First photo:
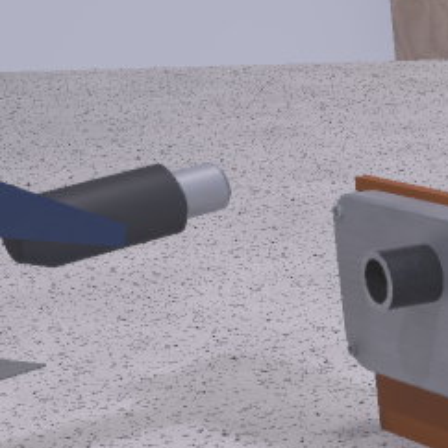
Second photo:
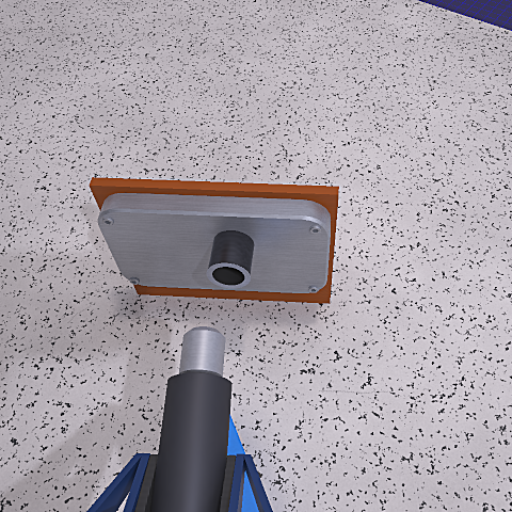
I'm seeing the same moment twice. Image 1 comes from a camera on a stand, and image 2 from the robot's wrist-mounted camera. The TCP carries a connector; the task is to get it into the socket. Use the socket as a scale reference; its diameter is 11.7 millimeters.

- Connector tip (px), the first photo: (221, 184)
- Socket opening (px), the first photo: (376, 281)
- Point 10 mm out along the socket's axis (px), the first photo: (340, 287)
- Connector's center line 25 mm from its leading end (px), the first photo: (124, 210)
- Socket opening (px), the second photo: (228, 276)
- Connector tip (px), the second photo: (205, 332)
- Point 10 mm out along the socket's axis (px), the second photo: (224, 299)
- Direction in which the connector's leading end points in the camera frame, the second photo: [0.01, -0.87, 0.50]
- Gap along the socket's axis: 3.88 cm
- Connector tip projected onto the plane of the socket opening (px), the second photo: (225, 223)
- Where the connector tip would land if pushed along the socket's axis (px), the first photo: (368, 166)
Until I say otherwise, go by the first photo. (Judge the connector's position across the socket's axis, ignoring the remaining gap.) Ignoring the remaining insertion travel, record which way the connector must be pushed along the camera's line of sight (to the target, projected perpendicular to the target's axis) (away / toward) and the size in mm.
Away, 7.5 mm
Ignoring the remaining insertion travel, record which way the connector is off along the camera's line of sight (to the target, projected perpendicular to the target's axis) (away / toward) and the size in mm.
Toward, 7.5 mm
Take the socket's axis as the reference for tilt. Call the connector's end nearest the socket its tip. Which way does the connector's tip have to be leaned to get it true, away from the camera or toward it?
Toward
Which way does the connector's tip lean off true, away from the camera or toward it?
Away
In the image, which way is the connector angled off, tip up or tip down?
Tip up
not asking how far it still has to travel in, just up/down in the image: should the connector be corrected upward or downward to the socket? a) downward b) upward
a
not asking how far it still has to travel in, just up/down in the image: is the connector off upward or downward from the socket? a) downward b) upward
b
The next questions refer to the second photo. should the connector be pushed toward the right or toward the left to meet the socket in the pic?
toward the right
